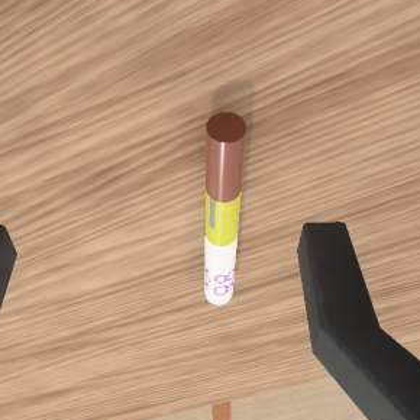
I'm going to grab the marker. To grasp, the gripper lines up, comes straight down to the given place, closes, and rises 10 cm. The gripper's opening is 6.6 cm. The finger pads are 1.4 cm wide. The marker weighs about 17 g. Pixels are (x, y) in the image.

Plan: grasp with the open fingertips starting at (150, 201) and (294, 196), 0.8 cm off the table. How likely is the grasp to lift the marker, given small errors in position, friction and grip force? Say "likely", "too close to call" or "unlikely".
likely
